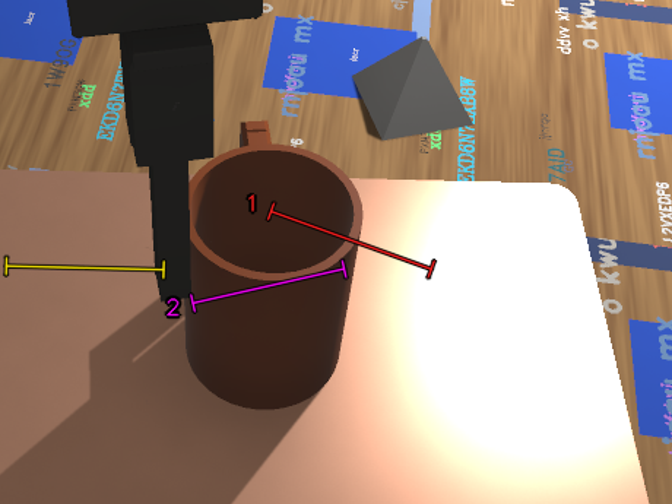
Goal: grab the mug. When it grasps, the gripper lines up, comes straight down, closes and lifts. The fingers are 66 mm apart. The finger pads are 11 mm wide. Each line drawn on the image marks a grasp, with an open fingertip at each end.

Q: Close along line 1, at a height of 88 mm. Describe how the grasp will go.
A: It's held firmly, and lifts cleanly.
